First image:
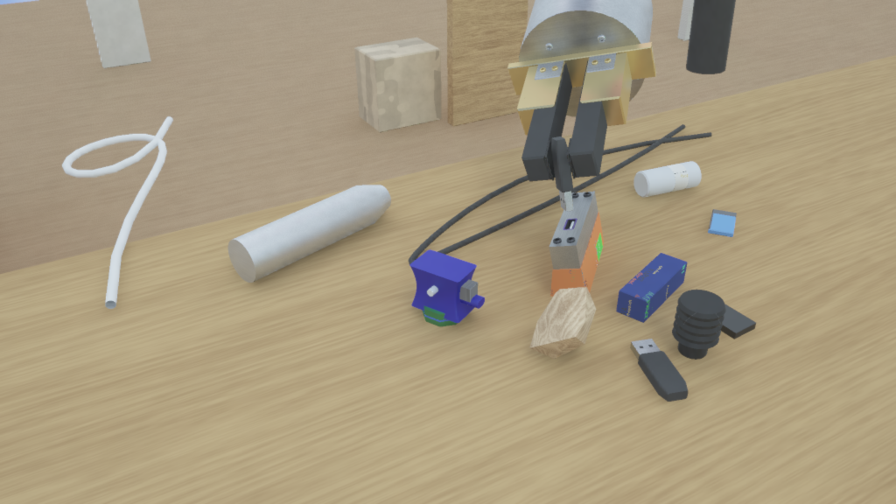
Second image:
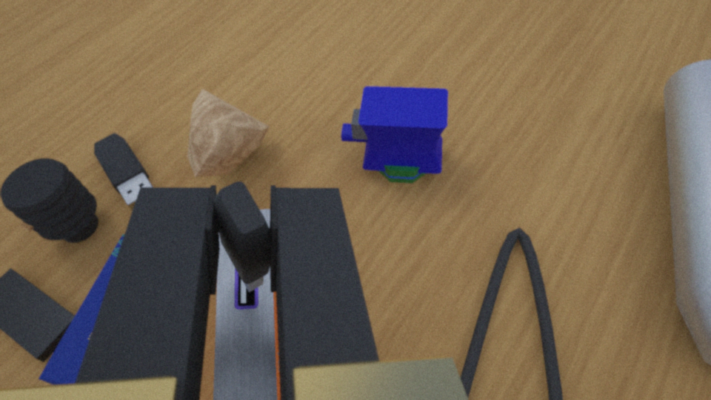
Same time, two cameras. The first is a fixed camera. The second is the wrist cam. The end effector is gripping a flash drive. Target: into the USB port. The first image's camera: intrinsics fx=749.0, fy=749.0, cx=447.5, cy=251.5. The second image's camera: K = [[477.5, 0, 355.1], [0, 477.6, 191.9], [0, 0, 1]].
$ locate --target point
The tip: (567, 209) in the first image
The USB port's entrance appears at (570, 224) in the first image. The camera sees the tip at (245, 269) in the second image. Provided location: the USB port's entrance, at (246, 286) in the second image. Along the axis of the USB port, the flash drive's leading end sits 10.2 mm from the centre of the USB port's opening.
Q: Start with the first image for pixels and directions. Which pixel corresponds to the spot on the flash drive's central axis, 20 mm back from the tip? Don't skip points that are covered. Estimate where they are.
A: (563, 176)
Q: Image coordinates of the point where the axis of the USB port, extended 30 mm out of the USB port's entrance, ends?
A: (561, 178)
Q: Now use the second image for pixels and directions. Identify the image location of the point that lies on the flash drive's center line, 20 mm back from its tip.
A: (244, 245)
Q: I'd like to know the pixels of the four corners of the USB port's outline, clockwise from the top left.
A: (238, 267), (254, 266), (255, 305), (237, 306)
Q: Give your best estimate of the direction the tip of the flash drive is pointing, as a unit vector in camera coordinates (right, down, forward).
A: [-0.18, 0.43, 0.88]
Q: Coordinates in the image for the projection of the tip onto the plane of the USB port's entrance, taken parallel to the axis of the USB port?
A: (246, 285)
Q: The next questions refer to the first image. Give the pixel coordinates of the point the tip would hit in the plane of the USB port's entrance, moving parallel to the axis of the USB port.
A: (570, 224)
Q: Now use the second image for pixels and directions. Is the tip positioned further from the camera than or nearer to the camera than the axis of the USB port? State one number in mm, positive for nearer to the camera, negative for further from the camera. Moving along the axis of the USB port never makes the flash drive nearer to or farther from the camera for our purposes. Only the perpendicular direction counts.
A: -0.1
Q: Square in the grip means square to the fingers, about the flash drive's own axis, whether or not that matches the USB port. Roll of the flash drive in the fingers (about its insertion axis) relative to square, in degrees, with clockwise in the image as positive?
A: -28°
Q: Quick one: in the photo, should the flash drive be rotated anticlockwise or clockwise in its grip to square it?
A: It should be rotated clockwise in its grip.
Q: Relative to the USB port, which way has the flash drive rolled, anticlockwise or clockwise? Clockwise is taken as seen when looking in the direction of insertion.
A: anticlockwise
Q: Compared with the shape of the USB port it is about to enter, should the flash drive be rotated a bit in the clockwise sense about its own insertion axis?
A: Yes
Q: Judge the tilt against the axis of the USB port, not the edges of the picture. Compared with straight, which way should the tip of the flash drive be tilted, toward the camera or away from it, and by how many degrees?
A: Toward the camera, 10°
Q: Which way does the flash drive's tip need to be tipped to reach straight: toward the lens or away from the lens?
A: Toward the lens, by 10°.
